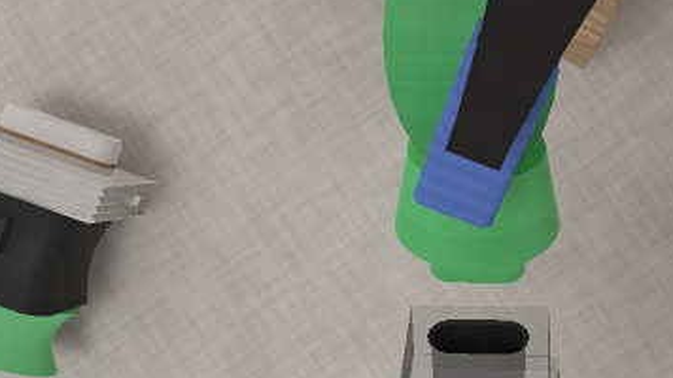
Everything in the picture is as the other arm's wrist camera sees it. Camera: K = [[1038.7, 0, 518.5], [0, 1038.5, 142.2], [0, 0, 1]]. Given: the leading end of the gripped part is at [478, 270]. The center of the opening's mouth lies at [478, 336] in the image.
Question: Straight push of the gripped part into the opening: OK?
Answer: Yes. It's lined up and straight, so slide it straight in.
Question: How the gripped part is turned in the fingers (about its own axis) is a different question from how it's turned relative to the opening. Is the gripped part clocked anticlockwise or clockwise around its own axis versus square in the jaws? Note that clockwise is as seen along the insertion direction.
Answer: Anticlockwise
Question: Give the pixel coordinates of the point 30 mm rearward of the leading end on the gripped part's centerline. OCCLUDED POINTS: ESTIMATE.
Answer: [475, 34]
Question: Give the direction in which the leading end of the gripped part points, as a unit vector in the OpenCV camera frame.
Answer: [-0.01, 0.85, 0.52]
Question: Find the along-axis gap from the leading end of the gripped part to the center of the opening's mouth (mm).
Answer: 10 mm
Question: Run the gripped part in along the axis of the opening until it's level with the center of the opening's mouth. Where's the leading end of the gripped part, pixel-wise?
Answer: [478, 336]
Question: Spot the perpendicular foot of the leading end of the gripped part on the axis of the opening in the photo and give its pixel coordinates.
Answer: [477, 270]
